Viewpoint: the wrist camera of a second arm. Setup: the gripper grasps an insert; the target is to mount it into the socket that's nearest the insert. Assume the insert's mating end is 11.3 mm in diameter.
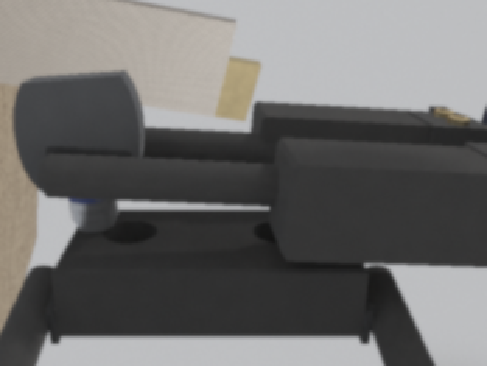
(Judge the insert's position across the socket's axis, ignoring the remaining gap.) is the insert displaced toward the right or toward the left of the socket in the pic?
toward the left
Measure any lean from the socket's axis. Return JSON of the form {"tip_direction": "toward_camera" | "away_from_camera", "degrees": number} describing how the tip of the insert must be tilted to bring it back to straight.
{"tip_direction": "away_from_camera", "degrees": 2.7}
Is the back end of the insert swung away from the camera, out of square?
Yes
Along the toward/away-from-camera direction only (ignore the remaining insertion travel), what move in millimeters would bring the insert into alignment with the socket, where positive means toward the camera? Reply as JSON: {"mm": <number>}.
{"mm": 4.2}
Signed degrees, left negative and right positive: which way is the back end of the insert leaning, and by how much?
-3.3°
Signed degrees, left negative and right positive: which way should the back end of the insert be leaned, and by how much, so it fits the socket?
+3.3°
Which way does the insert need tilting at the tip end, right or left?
Left
